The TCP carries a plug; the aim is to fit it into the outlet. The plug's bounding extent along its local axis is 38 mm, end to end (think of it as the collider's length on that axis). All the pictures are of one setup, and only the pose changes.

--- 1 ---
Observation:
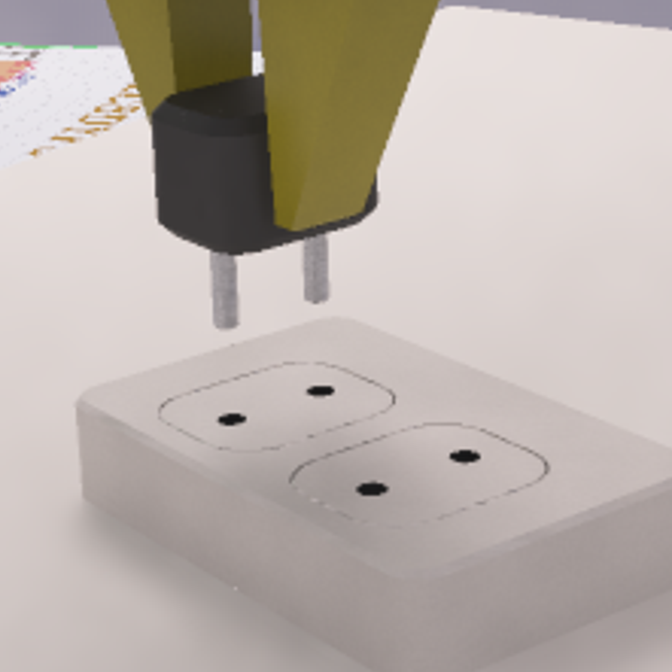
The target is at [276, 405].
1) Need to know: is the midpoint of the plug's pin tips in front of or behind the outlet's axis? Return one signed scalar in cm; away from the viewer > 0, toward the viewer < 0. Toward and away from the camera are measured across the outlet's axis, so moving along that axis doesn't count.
0.00
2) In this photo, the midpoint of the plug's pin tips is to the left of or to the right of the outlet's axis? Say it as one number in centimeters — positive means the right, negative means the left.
0.00
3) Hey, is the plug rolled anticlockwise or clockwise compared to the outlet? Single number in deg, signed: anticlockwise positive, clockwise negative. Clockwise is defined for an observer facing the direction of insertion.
0
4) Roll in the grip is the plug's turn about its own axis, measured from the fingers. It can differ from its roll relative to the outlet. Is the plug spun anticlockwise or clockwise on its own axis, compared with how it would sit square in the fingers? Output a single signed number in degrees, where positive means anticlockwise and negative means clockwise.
0

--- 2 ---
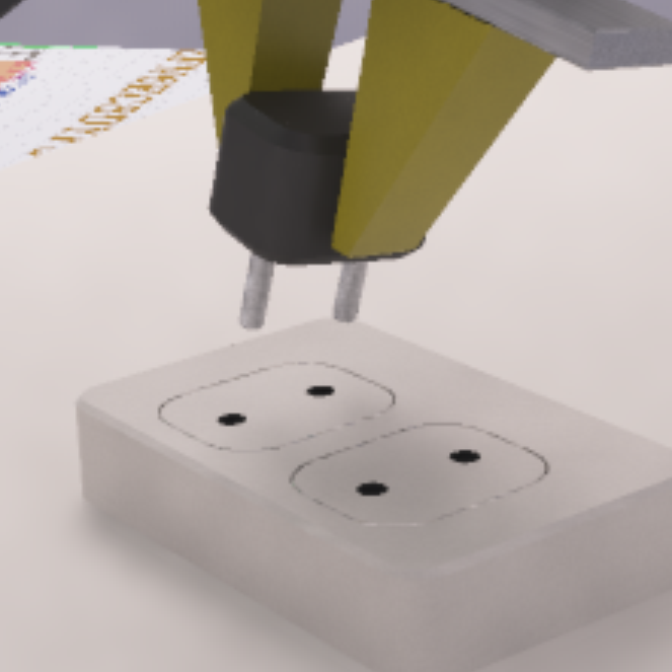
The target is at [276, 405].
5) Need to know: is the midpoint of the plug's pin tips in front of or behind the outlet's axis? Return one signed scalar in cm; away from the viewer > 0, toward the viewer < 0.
0.51
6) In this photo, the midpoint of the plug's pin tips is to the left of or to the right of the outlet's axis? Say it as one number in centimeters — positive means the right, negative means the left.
0.42
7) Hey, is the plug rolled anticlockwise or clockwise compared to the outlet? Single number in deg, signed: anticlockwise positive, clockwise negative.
-6
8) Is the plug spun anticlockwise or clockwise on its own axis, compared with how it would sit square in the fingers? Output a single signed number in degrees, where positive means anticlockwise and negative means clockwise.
-6

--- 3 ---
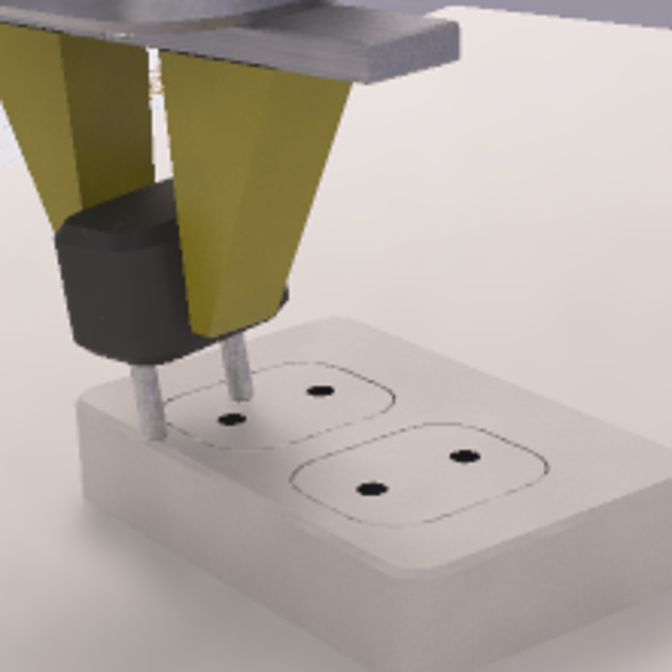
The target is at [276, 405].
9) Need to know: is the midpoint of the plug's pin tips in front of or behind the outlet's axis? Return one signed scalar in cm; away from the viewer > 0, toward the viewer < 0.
-0.63
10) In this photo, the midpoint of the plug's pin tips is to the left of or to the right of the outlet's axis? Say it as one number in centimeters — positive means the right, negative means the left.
-1.32
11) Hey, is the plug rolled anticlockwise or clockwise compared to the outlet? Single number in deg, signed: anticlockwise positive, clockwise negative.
4
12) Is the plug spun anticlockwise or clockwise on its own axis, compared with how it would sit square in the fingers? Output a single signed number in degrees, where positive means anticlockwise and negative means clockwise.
0

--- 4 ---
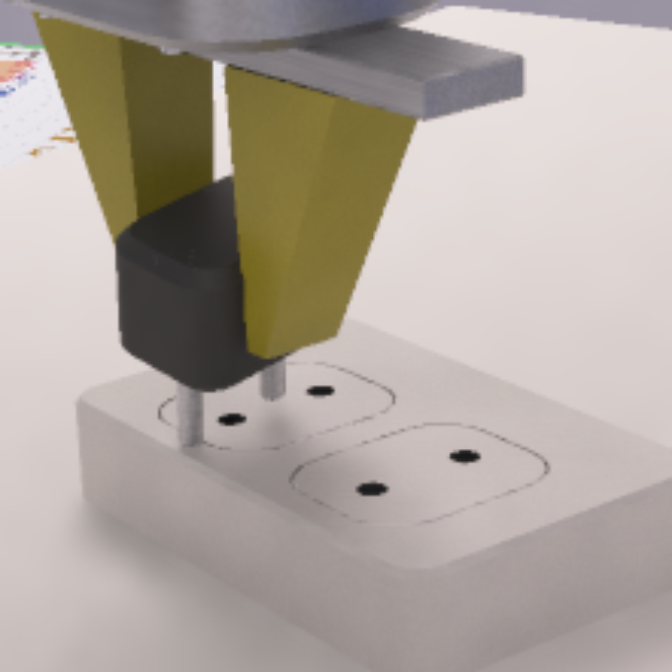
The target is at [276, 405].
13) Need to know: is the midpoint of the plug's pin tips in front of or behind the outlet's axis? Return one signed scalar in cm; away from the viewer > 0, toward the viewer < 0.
-0.86
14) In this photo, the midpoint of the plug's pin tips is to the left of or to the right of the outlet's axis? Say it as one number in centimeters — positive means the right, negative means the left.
-0.76
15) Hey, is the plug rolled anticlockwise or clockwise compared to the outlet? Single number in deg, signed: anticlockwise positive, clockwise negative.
8
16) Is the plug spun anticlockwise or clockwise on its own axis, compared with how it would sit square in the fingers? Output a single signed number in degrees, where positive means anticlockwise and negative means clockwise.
8

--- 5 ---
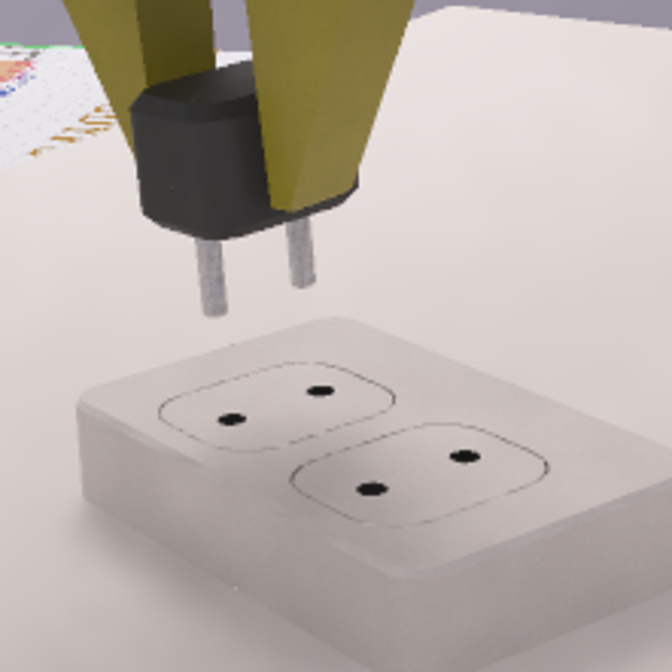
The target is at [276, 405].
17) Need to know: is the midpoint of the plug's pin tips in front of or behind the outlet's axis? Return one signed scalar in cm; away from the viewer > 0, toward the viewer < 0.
0.29
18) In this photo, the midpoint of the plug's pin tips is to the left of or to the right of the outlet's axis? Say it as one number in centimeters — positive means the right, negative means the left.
-0.19
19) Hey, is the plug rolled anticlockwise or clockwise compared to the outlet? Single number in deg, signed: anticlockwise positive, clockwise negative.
2
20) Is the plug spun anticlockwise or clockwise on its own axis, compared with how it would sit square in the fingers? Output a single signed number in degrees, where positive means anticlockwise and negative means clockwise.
-6

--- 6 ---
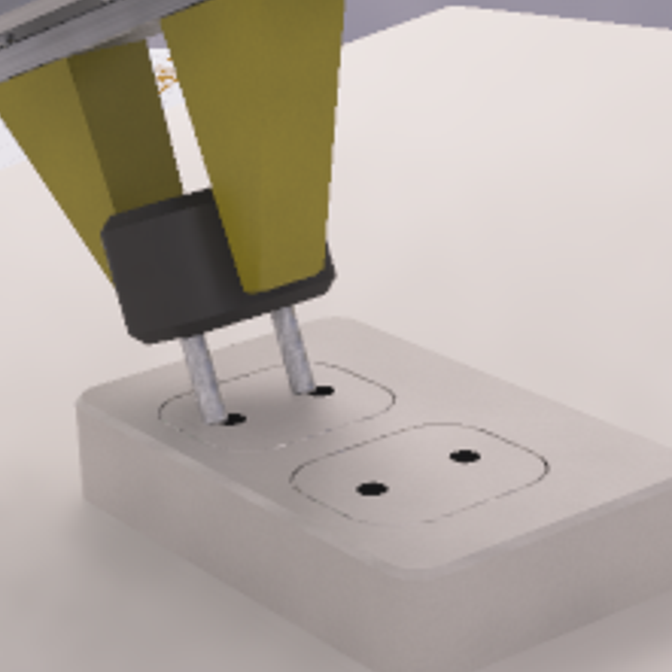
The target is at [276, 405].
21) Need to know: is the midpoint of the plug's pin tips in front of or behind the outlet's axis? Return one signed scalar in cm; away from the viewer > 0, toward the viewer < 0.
-0.29
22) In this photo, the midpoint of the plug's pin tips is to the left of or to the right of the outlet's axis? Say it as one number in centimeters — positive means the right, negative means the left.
-0.27
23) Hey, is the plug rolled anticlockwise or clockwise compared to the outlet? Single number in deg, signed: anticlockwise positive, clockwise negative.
1
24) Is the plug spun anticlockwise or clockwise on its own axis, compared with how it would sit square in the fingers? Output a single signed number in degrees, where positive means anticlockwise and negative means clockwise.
-6

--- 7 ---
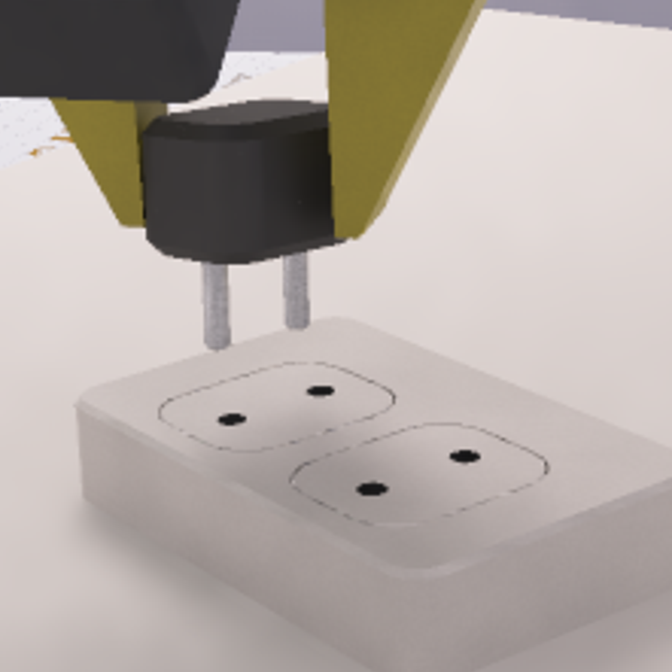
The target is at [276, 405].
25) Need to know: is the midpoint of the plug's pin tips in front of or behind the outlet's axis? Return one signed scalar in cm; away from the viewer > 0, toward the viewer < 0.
-0.16
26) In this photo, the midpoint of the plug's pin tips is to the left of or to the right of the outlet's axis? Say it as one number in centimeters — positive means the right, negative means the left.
-0.26
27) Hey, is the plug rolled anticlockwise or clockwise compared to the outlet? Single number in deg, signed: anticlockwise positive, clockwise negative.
9
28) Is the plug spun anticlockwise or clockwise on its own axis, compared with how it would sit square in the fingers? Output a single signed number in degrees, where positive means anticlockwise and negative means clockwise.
-27

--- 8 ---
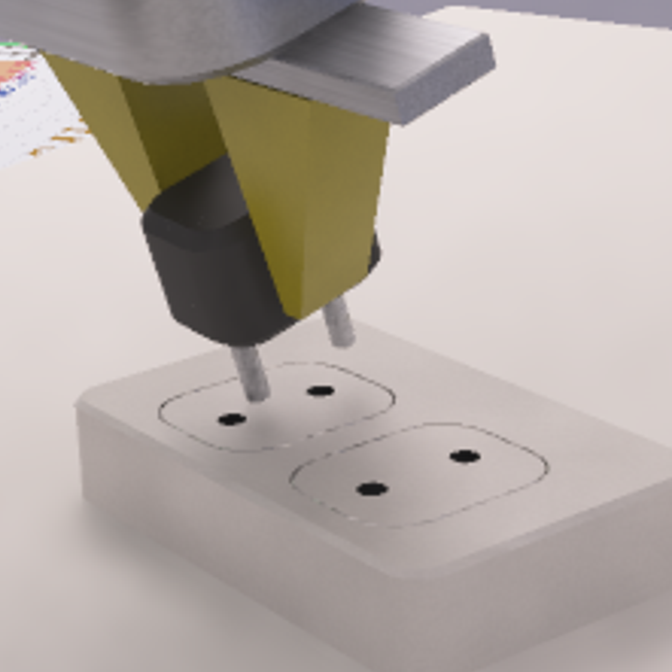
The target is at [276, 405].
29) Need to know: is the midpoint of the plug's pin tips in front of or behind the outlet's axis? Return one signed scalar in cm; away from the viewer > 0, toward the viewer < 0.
0.31
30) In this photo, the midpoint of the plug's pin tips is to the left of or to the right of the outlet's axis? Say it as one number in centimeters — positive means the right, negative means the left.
0.47
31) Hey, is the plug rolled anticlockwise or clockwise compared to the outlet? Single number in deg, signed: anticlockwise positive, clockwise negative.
-2
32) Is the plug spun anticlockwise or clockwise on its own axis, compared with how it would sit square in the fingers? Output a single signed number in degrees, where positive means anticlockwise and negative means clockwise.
-3
